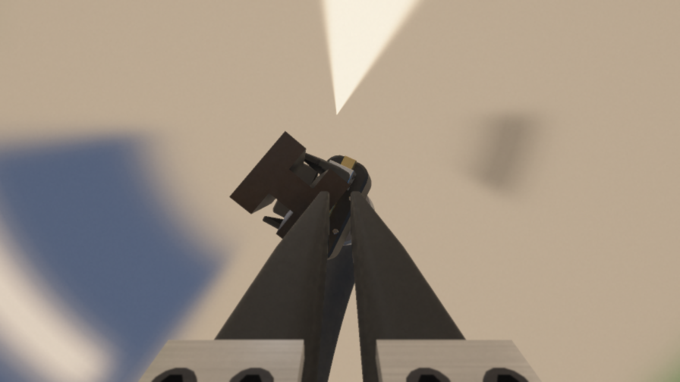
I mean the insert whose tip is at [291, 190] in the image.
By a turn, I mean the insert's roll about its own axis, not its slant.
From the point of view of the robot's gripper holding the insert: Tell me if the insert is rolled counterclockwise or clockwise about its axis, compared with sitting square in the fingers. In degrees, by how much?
counterclockwise, 13.0°
